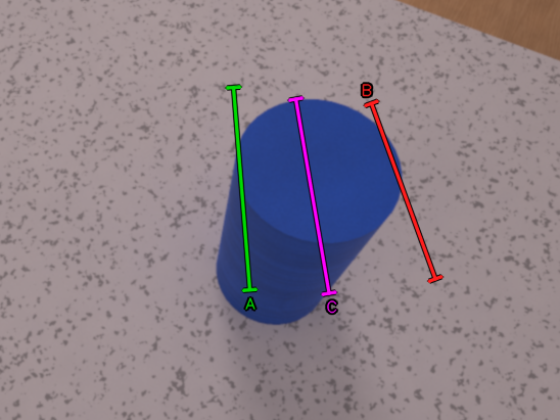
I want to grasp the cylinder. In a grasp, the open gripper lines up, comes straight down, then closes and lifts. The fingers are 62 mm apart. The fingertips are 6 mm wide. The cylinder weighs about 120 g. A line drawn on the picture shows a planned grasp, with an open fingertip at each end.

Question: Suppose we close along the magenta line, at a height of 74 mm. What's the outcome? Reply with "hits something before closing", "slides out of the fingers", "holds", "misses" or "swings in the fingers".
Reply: holds
